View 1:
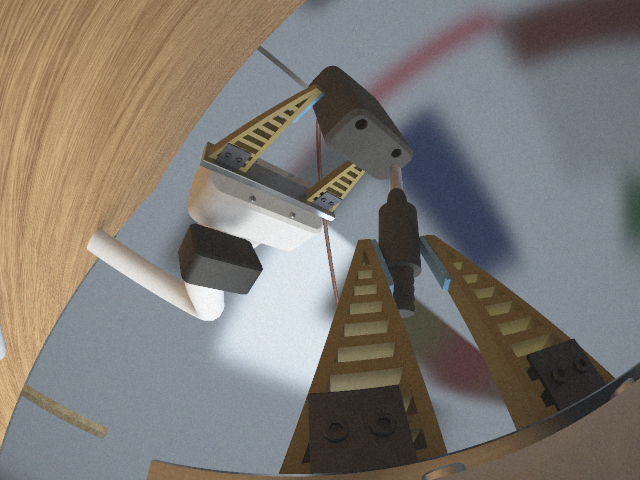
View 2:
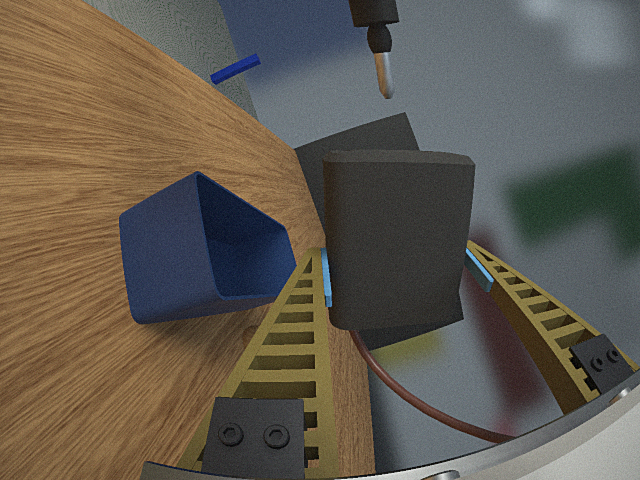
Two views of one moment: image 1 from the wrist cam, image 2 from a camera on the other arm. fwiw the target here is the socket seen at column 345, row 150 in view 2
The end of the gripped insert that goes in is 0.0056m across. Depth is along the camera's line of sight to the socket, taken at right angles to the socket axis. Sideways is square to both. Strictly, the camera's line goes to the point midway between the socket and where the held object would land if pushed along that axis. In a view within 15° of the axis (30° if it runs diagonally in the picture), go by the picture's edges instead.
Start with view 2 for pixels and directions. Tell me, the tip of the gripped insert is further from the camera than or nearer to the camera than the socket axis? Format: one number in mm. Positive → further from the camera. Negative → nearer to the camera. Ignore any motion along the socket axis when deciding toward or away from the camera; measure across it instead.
+2.5

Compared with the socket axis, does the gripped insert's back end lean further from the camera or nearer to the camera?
Nearer

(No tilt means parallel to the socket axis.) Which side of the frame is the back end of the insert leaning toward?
Left
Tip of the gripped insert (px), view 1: (394, 165)
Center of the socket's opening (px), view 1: (361, 124)
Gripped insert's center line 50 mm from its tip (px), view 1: (399, 266)
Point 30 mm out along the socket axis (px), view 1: (383, 165)
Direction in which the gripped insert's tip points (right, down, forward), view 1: [0.11, -0.86, 0.50]
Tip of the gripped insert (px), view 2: (388, 98)
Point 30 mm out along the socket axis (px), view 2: (343, 65)
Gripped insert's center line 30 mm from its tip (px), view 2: (374, 14)
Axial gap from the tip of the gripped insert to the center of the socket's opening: 18.5 mm
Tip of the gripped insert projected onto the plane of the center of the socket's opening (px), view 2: (389, 150)
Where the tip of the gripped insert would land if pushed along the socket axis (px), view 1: (381, 141)

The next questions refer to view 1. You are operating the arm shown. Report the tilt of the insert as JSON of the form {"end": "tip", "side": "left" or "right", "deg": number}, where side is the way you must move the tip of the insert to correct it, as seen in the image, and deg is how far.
{"end": "tip", "side": "left", "deg": 16}

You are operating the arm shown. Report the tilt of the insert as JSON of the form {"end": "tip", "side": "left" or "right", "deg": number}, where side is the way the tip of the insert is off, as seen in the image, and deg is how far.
{"end": "tip", "side": "right", "deg": 16}
